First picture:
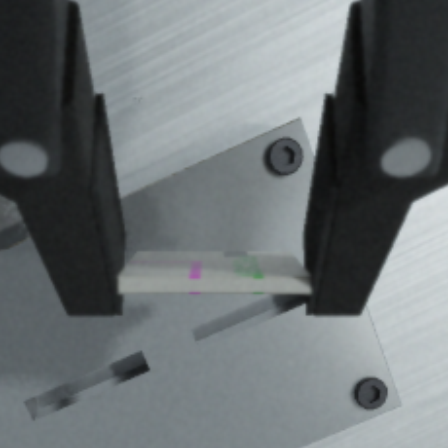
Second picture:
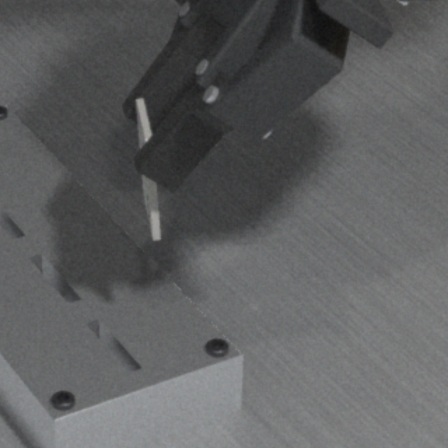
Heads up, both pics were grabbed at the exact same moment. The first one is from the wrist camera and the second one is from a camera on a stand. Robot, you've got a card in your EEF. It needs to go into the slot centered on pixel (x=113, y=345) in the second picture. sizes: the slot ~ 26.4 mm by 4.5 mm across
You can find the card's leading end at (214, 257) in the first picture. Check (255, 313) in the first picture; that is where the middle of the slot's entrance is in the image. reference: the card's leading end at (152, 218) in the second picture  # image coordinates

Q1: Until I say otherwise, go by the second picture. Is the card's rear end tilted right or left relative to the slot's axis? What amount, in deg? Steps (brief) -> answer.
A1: Leading end at (152, 218)
30 mm back along its center line: (144, 125)
If it were straight, that would be at (153, 128)
The difference has a component of 8.5 px left
At about 3.65 px/mm, that's 8.5 / 3.65 = 2.3 mm
Its rear end leans asin(2.3 / 30) = 4° that way, so its leading end points right
Answer: 4° left
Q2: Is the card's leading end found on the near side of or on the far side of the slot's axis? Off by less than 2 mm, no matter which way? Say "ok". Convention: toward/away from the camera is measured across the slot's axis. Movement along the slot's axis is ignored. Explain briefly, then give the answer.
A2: Leading end at (152, 218), slot at (113, 345)
Gap along the axis ≈ 36.1 mm
Pushed straight in, it lands at (151, 320)
Its miss has a component of 25.2 px to the far side
Scale that way ≈ 2.11 px/mm
Offset = 25.2 / 2.11 = 11.9 mm
Answer: far side
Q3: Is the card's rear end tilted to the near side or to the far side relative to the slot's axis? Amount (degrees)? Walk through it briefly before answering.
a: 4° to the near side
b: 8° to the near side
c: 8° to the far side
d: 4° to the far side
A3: If it were straight, the card would be seen about 55° from end-on
It's seen about 59° from end-on
Its rear end leans 59 - 55 = 4° to the far side, so its leading end points to the near side
Answer: d
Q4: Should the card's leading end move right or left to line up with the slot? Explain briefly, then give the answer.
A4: Leading end at (152, 218), slot at (113, 345)
Gap along the axis ≈ 36.1 mm
Pushed straight in, it lands at (151, 320)
Its miss has a component of 37.5 px right
Scale that way ≈ 3.45 px/mm
Offset = 37.5 / 3.45 = 10.9 mm
Answer: left
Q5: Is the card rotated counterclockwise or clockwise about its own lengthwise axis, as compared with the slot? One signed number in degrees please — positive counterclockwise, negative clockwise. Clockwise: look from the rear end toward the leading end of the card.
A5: -23
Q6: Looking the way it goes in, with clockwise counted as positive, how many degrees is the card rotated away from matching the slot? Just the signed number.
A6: +23
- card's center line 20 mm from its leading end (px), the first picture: (214, 273)
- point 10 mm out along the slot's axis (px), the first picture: (260, 318)
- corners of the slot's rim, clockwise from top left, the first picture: (190, 329), (311, 276), (319, 297), (199, 349)
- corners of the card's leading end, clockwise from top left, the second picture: (143, 197), (151, 196), (160, 240), (153, 241)
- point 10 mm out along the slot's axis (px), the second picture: (113, 317)
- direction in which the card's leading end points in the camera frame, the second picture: [0.06, 0.83, 0.55]
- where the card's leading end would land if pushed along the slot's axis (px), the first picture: (201, 251)
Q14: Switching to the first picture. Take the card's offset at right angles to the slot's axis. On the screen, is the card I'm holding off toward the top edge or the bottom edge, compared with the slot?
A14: top
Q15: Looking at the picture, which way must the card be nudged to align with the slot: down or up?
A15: Down
